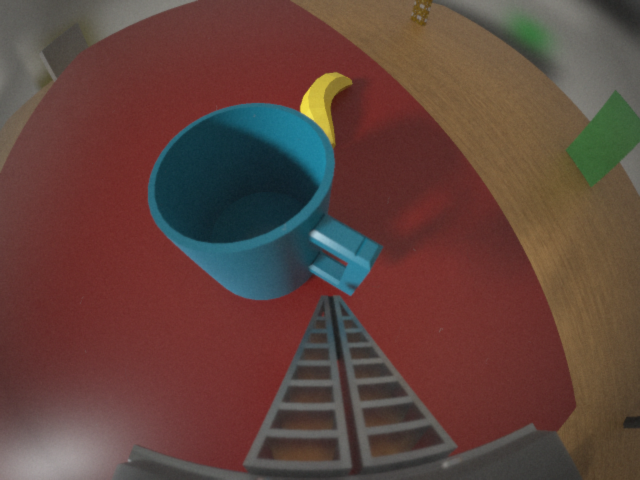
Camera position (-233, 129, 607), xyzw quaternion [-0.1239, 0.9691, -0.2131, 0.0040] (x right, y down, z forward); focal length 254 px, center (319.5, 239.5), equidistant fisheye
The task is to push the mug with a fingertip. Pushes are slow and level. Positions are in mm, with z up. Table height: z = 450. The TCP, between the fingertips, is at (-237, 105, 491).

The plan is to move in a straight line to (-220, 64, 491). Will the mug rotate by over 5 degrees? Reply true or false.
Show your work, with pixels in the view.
The push goes from (330, 300) to (317, 217).
In the view, it goes mostly up.
The center of mass is at (262, 221). Projected to the push's height, it's at (260, 214).
The push's line passes right of the center of mass.
Pushing up, right of the center of mass, turns it counterclockwise.
Answer: true

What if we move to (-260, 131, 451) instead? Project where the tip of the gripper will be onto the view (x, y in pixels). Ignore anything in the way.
(352, 361)

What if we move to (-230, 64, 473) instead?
(332, 235)

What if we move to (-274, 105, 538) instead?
(457, 295)

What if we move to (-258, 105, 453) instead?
(357, 319)

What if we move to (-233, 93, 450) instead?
(323, 293)

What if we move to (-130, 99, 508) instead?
(136, 220)
